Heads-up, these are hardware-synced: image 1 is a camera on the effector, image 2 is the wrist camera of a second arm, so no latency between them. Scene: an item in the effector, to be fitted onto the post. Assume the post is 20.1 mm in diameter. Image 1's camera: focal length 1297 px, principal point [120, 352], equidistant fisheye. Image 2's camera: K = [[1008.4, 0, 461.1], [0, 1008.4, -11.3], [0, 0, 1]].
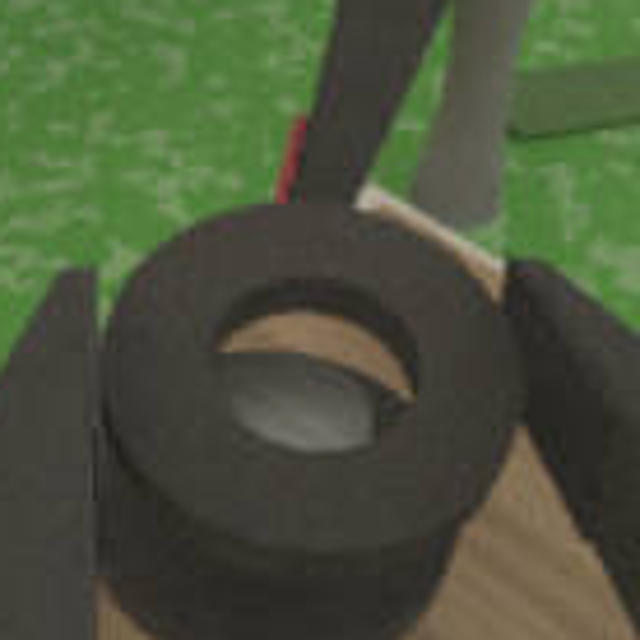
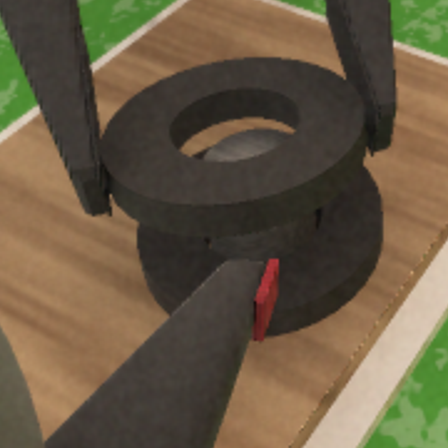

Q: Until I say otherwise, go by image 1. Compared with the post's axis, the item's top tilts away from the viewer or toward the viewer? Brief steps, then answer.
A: If it were straight, the item would be seen about 43° from end-on
It's seen about 35° from end-on
Its top leans 43 - 35 = 8° toward the viewer, so its lower end points away from the viewer
So: toward
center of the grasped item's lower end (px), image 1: [308, 395]
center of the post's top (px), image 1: [283, 413]
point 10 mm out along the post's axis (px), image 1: [291, 351]
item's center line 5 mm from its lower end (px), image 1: [313, 368]
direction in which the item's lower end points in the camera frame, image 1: [0.01, 0.59, 0.81]
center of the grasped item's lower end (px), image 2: [240, 153]
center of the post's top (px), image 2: [255, 165]
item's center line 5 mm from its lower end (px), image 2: [236, 130]
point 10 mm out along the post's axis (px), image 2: [250, 124]
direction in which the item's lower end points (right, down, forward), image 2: [0.02, 0.89, 0.45]
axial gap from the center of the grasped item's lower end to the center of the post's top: 3.4 mm
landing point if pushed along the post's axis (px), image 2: [241, 167]
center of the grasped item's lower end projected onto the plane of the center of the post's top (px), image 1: [305, 415]
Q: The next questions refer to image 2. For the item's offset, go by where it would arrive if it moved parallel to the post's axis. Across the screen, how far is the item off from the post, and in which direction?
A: 2.5 mm to the left
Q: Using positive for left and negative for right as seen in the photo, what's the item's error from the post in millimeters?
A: +2.5 mm
